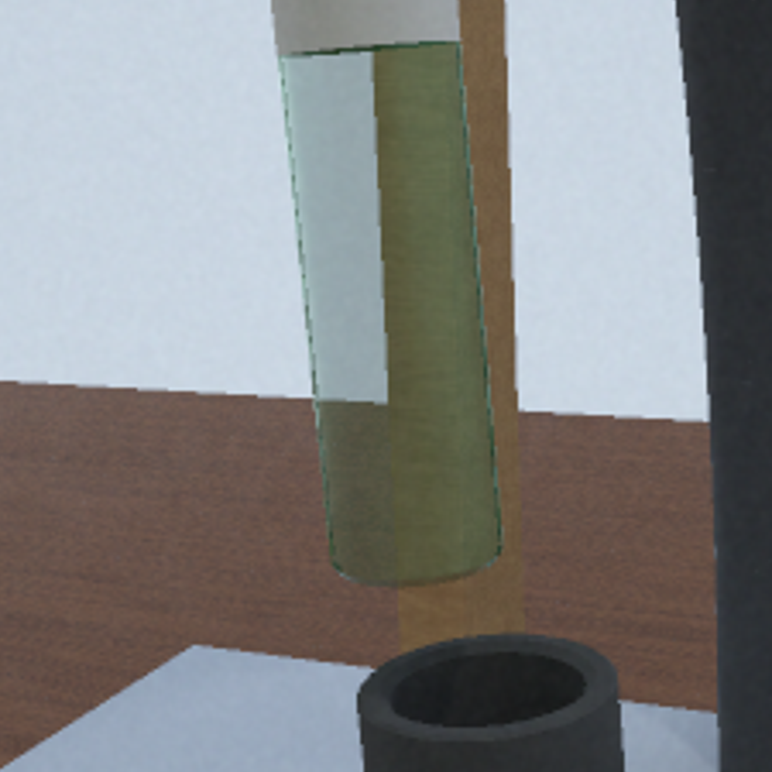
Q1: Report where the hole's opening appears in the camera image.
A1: (486, 680)
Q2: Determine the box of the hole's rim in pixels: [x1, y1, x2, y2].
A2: [388, 643, 584, 722]
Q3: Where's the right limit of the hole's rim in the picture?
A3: (584, 670)
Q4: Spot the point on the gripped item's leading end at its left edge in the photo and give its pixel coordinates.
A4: (340, 570)
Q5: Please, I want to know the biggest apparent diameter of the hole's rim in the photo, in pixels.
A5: 197
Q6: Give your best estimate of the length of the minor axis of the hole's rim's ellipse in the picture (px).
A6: 77
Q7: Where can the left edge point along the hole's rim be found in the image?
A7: (388, 690)
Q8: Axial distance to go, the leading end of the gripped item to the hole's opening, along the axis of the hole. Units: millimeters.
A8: 11.2 mm
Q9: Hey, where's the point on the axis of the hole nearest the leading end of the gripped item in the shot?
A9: (476, 571)
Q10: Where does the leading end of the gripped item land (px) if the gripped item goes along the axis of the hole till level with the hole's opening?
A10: (428, 669)
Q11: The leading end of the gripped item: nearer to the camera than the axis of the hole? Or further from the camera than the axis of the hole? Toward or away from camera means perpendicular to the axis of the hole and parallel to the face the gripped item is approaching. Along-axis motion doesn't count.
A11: further
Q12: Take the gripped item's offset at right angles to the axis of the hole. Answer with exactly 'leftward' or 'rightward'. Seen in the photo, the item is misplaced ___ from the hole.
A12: leftward
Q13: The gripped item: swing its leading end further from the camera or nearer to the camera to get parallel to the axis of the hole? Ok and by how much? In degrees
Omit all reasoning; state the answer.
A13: 1° further
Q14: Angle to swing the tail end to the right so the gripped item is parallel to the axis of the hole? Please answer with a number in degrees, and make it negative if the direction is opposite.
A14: 0
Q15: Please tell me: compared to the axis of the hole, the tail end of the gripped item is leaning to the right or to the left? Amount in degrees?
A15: 0°
